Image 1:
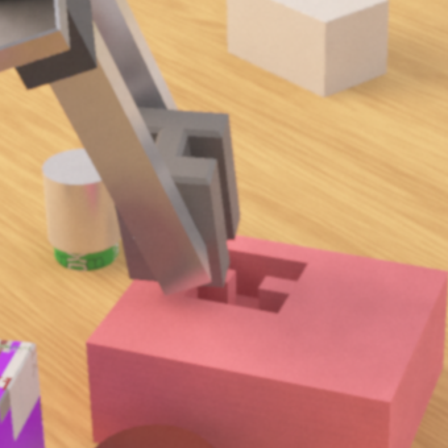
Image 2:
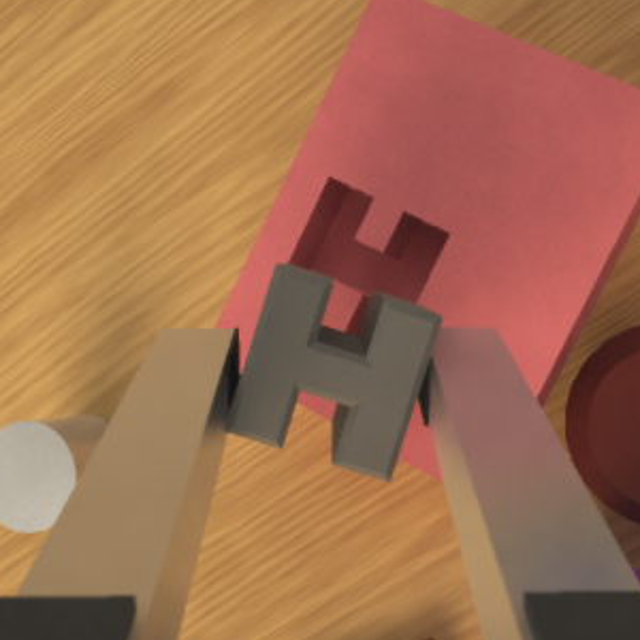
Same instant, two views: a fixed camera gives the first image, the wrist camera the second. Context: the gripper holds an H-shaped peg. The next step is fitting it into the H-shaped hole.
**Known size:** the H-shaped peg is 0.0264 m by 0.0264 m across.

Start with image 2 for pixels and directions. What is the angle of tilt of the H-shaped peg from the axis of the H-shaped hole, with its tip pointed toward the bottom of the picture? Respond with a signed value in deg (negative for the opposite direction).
-3

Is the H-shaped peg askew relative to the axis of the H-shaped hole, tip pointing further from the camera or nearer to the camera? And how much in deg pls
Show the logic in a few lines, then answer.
Tip at x=332, y=349
30 mm back along its center line: x=332, y=366
If it were straight, that would be at x=279, y=346
The difference has a component of 53.0 px nearer to the camera
At about 5.89 px/mm, that's 53.0 / 5.89 = 9.0 mm
Its rear end leans asin(9.0 / 30) = 17° that way, so its tip points further from the camera
So: further, 17°

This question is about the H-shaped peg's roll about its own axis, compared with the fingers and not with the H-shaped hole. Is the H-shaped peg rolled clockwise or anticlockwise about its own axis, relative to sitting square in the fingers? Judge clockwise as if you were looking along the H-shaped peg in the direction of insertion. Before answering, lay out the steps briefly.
Across its tip, its midline runs from x=272, y=330 to x=391, y=368
Square in the fingers, that would run from x=269, y=349 to x=394, y=348
So it's rolled about 18° clockwise
So: clockwise

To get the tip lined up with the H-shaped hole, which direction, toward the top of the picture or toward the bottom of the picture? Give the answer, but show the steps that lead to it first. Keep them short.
Tip at x=332, y=349, H-shaped hole at x=358, y=266
Gap along the axis ≈ 9.4 mm
Pushed straight in, it lands at x=345, y=349
Its miss has a component of 84.2 px toward the bottom of the picture
Scale that way ≈ 5.01 px/mm
Offset = 84.2 / 5.01 = 16.8 mm
So: up

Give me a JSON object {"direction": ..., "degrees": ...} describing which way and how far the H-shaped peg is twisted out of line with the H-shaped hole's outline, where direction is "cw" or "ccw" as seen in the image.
{"direction": "ccw", "degrees": 9}
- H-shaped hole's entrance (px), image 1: x=247, y=279
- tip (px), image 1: x=186, y=250
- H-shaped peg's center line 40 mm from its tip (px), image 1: x=170, y=148
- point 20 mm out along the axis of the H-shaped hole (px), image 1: x=246, y=217
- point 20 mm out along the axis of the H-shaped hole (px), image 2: x=330, y=256
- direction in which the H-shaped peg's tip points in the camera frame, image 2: [-0.01, -0.06, 1.00]
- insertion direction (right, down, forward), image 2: [0.27, 0.04, 0.96]
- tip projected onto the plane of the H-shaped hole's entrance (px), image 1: x=187, y=278

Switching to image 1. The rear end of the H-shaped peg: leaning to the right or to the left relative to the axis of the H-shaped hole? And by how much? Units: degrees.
left, 4°

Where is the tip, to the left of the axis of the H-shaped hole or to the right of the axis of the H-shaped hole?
left

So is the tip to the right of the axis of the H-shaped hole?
no
